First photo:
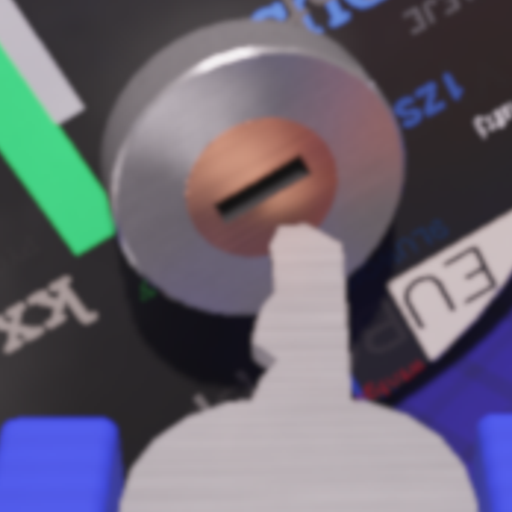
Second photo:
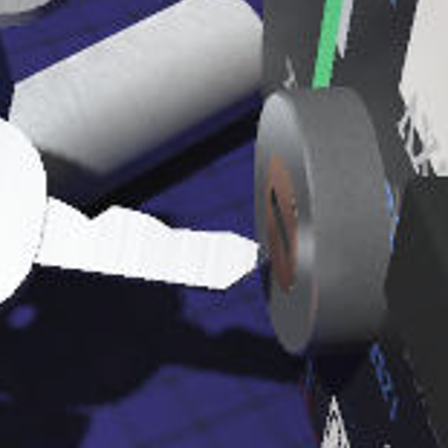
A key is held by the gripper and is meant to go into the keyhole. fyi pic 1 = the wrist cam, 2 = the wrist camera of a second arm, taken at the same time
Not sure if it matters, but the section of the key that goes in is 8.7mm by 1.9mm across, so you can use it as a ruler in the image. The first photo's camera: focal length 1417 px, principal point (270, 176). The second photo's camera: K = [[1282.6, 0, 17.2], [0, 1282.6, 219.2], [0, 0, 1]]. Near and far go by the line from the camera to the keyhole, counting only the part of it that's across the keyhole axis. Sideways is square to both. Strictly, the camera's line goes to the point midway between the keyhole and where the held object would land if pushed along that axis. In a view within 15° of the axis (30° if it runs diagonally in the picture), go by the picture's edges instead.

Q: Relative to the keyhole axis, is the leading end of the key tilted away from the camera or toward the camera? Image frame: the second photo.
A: Toward
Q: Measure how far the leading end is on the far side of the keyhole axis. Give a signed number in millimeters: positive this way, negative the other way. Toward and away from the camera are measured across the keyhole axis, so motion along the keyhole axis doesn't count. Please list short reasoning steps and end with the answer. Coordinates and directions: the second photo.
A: The second photo: leading end at (256, 258), keyhole at (280, 223)
The first photo: leading end at (294, 234), keyhole at (262, 189)
Let g be the gap along the axis, d the offset away from the second photo's camera, and s the offset downward in the second photo
s ≈ 3.6 mm
In the second photo it looks 2.8 mm out along the axis: 0.98 g + 0.21 d = 2.8
In the first photo it looks 0.7 mm across the axis (right is positive): -0.65 d + 0.76 s = 0.7
Solving: g = 2.2 mm, d = 3.1 mm
Final answer: 3.1
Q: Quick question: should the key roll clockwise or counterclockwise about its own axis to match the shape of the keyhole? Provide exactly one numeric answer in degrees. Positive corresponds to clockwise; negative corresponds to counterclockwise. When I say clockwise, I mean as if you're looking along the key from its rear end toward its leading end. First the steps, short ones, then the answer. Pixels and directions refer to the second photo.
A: Across its leading end, its midline runs from (255, 269) to (258, 246)
Matched to the keyhole, that would run from (255, 266) to (257, 249)
So it's rolled about 25° clockwise
Final answer: -25
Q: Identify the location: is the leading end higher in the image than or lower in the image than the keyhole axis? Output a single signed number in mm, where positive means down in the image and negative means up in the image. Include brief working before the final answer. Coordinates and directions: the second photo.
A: Leading end at (256, 258), keyhole at (280, 223)
Gap along the axis ≈ 2.2 mm
Pushed straight in, it lands at (277, 256)
Its miss has a component of 32.8 px down in the image
Scale that way ≈ 9.24 px/mm
Offset = 32.8 / 9.24 = 3.5 mm
Final answer: 3.5
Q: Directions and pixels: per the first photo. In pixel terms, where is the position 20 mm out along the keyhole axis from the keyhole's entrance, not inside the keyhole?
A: (320, 300)
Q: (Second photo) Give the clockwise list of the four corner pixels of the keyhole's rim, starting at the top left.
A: (273, 184), (291, 246), (288, 264), (270, 202)
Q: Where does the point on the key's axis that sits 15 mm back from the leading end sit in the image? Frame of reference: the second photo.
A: (121, 239)
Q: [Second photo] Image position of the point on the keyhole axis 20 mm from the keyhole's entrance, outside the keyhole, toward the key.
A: (94, 235)
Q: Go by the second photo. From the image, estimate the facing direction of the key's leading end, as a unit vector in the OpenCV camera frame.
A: [0.97, 0.13, -0.18]
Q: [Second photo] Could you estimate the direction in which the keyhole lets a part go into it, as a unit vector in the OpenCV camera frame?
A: [1.00, -0.07, 0.01]
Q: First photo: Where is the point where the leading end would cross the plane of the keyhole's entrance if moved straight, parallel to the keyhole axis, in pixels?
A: (288, 222)
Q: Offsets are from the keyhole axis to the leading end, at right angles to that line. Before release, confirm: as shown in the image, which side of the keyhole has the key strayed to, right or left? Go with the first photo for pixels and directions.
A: Right
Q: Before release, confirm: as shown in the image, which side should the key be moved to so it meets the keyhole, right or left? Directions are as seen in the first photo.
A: Left
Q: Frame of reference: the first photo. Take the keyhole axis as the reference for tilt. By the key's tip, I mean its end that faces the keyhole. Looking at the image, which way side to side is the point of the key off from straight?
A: Right
